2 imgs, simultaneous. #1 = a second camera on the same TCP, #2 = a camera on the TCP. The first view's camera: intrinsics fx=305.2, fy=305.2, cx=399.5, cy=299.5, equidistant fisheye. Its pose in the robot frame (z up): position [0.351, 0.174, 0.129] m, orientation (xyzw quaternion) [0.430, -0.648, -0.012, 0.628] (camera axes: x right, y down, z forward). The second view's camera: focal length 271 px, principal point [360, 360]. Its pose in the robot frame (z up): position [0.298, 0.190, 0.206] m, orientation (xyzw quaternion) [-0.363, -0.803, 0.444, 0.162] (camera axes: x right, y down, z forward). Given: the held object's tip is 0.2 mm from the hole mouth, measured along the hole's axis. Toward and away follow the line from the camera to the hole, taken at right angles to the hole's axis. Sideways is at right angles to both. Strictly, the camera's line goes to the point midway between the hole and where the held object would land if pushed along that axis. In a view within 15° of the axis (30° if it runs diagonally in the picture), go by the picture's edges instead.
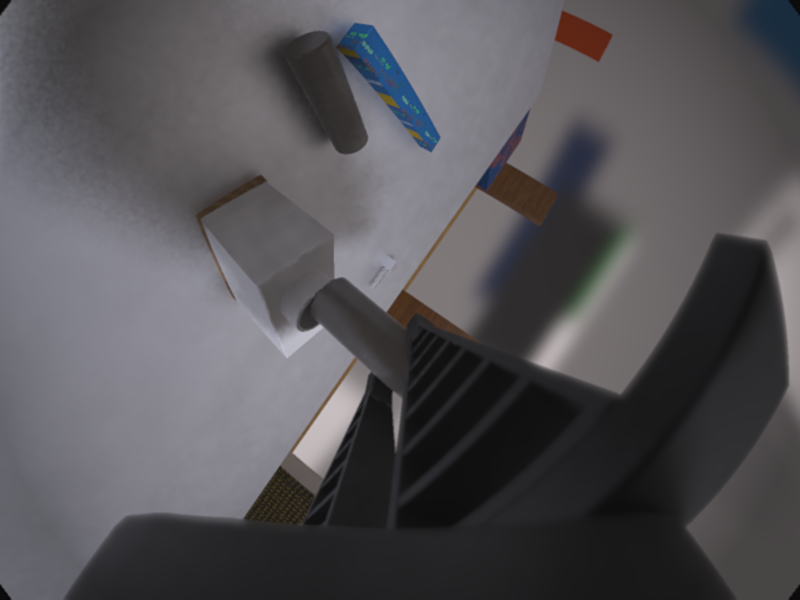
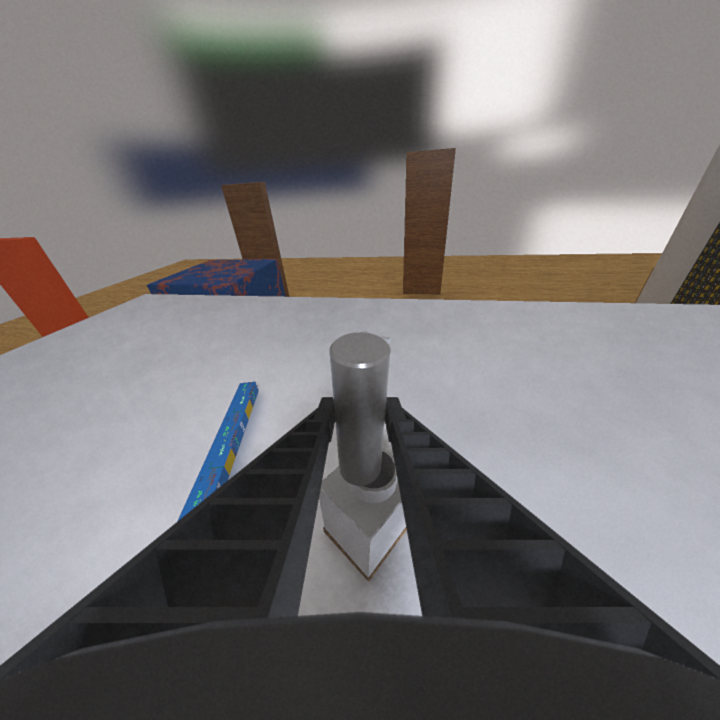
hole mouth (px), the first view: [319, 309]
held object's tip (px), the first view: [328, 296]
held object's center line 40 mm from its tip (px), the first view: [395, 355]
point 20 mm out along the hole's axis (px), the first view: [350, 337]
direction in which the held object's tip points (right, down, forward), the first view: [-0.75, -0.61, 0.25]
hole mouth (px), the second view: [373, 467]
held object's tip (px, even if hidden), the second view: [360, 466]
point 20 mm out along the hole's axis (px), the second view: [374, 445]
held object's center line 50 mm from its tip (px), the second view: [360, 402]
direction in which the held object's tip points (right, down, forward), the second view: [0.00, 0.80, 0.60]
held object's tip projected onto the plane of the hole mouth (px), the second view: [360, 466]
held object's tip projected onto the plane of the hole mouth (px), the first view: [328, 296]
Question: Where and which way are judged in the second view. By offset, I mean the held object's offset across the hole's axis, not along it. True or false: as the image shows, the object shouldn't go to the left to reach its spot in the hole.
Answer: True
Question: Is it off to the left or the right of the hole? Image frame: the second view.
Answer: left
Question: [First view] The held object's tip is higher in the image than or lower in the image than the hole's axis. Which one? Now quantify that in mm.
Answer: higher, 6.9 mm
